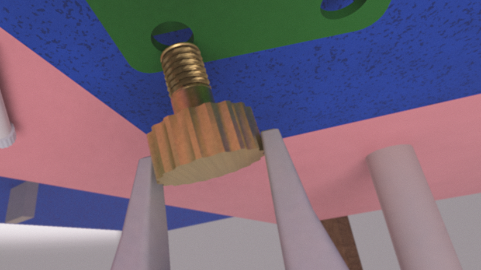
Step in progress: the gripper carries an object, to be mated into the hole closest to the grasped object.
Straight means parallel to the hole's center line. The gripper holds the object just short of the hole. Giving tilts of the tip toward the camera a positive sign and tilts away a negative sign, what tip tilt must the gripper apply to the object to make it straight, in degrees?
-6°
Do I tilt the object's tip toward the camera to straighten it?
No.
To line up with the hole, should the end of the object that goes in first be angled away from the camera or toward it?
away
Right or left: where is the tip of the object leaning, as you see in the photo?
left
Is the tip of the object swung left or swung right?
It's swung left.
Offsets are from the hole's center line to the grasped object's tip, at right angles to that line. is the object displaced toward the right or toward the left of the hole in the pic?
toward the right
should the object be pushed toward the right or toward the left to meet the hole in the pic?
toward the left
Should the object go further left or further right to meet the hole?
left
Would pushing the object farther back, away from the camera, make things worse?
Yes
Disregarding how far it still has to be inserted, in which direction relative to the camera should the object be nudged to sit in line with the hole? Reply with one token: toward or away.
toward
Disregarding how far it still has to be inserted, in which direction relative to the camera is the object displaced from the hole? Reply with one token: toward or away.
away
